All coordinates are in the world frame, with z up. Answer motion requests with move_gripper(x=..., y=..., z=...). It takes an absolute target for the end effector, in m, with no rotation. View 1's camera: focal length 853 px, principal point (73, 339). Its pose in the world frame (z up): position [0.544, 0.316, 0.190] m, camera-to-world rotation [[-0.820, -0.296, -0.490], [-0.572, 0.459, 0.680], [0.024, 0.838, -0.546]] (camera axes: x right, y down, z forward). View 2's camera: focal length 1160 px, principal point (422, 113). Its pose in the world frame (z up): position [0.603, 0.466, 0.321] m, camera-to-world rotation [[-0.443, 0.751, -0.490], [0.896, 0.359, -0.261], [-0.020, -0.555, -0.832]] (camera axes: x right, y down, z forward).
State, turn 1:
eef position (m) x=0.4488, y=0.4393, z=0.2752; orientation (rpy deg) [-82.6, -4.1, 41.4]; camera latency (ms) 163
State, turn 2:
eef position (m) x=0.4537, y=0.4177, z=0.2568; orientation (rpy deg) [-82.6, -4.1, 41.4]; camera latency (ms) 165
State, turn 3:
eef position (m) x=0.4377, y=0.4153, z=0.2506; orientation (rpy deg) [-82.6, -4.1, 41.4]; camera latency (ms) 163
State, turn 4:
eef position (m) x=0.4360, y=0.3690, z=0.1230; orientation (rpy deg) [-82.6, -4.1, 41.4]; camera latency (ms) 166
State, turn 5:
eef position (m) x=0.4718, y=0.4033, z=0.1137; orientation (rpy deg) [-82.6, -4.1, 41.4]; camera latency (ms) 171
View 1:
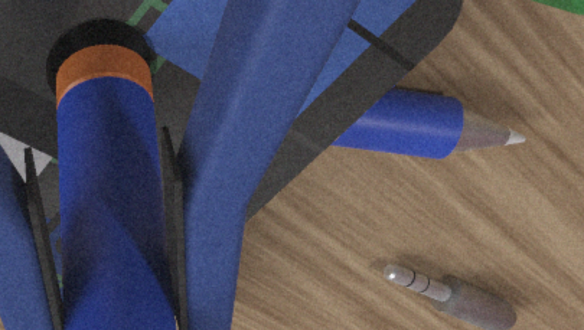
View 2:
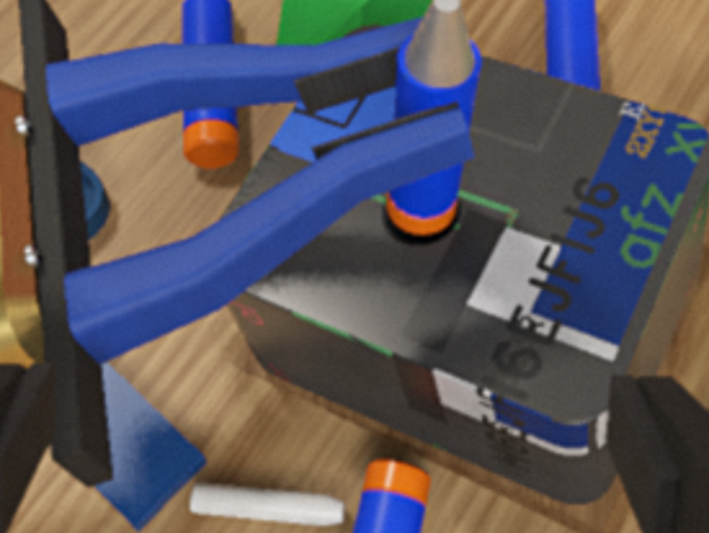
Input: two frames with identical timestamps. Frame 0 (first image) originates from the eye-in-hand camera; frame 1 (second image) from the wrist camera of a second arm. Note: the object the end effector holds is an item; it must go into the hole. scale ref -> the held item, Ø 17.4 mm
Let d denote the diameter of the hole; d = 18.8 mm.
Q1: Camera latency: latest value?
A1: 171 ms

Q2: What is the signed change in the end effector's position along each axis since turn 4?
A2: x=0.0358, y=0.0343, z=-0.0093
